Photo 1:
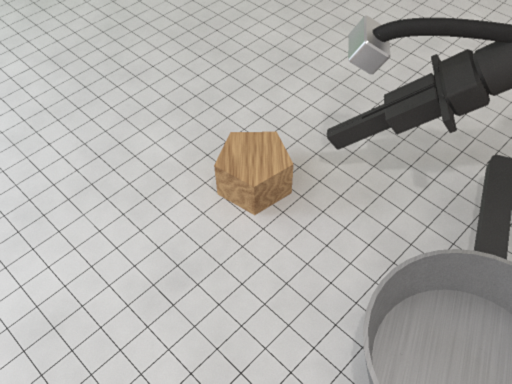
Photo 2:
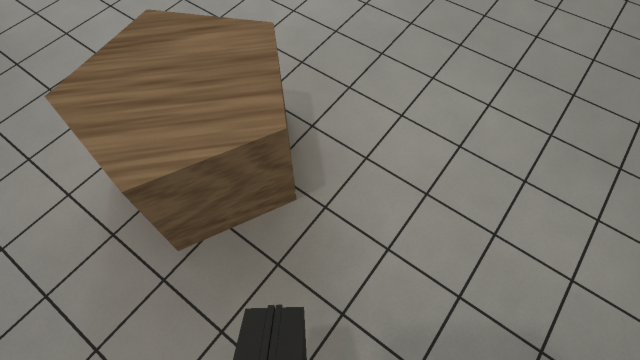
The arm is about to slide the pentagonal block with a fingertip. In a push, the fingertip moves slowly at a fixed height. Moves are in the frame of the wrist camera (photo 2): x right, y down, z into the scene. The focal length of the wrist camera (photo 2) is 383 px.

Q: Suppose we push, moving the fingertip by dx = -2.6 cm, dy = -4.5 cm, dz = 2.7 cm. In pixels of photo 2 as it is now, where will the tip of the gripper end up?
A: [198, 143]

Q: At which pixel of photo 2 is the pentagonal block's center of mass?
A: [196, 126]

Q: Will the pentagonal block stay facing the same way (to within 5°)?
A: Yes.

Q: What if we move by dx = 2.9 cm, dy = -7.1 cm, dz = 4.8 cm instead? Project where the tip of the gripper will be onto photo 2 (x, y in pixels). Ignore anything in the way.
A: [377, 75]

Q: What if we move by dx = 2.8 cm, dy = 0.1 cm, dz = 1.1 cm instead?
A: [396, 327]

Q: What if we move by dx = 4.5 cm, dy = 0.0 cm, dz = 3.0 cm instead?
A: [441, 297]

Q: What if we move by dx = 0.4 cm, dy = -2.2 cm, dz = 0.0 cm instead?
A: [296, 237]

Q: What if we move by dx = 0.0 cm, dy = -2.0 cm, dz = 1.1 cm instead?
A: [283, 238]

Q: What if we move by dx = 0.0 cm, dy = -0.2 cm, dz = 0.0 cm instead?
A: [278, 331]
